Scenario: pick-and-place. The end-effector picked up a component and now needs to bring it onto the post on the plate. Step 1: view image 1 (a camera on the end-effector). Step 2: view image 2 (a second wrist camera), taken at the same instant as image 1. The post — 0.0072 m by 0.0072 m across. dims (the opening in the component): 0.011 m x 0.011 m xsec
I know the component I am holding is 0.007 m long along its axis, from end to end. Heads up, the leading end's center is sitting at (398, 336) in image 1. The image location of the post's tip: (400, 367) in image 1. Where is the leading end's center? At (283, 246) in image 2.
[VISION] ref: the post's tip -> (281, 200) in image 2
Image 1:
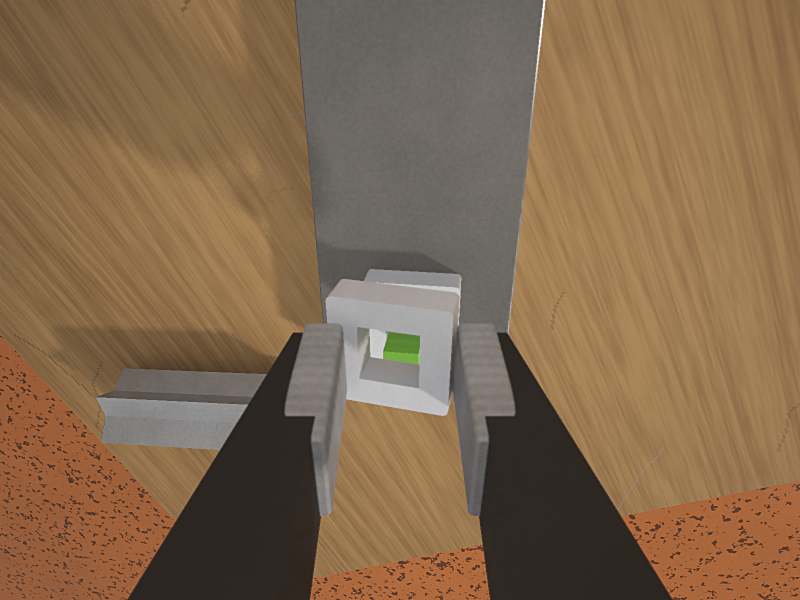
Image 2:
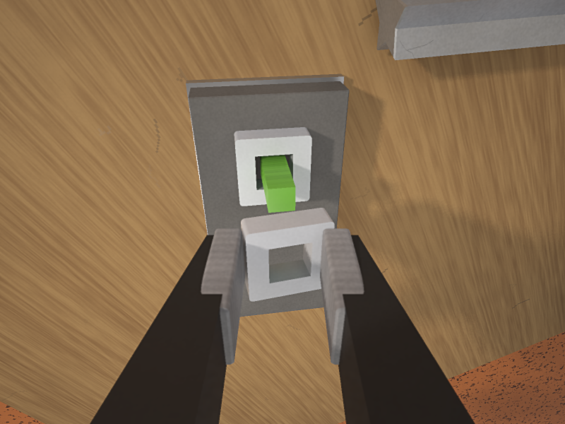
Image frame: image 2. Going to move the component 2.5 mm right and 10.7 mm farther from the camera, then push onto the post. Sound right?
Not yet. That move goes the wrong way. Swing the component's tail end 6° left, pivoting on its leading end. Shift the component 2.5 mm right and 10.7 mm closer to the camera. Then guide it straight on.

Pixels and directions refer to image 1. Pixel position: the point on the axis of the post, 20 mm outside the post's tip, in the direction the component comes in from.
(384, 436)

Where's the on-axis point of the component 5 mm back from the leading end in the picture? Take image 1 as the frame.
(391, 352)

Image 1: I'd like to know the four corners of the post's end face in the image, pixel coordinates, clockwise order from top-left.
(382, 351), (418, 354), (418, 382), (383, 380)

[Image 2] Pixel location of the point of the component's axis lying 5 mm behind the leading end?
(288, 258)

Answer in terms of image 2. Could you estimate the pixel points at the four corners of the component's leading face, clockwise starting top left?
(240, 218), (325, 206), (320, 270), (245, 283)

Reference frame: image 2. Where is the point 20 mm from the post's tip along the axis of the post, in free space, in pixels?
(294, 248)

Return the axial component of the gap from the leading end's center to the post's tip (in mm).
5.6 mm

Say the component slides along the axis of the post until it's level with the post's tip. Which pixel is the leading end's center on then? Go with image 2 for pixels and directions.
(280, 234)

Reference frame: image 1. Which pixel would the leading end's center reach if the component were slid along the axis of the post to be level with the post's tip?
(402, 321)

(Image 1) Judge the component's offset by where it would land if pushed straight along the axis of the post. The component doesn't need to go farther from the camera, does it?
Yes, it does.

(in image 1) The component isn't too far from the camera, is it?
No, it isn't.
